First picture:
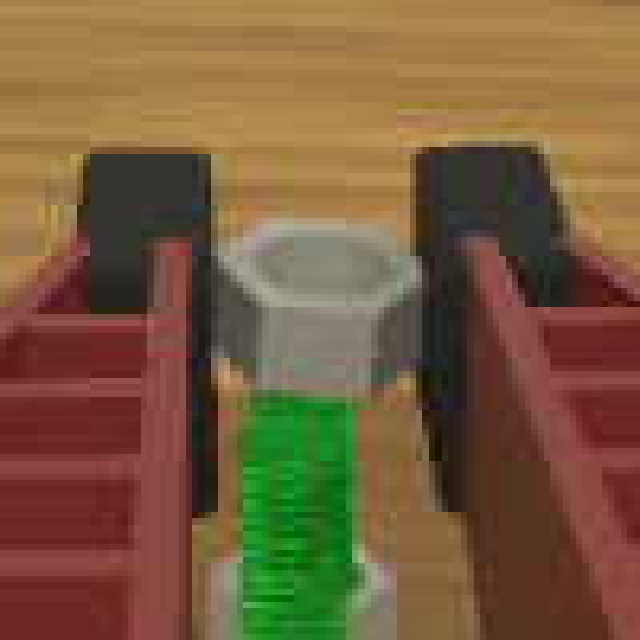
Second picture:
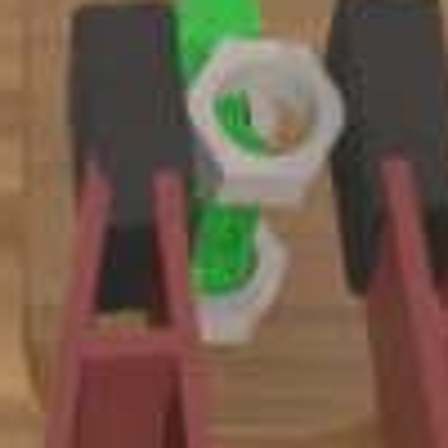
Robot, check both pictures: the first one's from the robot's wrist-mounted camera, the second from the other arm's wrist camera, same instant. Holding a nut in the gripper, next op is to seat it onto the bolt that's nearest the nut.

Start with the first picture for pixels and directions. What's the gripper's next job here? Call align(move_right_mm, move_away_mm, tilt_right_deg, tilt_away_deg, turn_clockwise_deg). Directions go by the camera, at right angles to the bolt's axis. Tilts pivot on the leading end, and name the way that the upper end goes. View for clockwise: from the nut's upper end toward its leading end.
align(-1.1, 2.1, -4, 5, 0)
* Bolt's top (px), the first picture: [293, 437]
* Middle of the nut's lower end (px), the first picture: [315, 352]
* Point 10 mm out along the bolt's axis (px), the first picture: [292, 260]
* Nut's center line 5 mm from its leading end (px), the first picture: [322, 265]
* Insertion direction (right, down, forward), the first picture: [0.02, 0.96, 0.29]
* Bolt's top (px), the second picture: [226, 154]
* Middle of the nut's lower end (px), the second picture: [252, 139]
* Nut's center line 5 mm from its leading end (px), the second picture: [266, 107]
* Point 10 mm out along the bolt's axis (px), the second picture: [238, 80]
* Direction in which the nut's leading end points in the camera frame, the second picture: [-0.14, 0.47, 0.87]
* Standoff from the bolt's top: 5.8 mm
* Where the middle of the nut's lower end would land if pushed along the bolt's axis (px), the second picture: [245, 181]
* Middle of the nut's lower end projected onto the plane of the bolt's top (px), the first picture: [315, 456]

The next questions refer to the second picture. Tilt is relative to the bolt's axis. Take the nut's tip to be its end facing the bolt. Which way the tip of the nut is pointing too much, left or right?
It points too much to the left.

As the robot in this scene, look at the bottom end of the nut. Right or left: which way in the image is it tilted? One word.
left
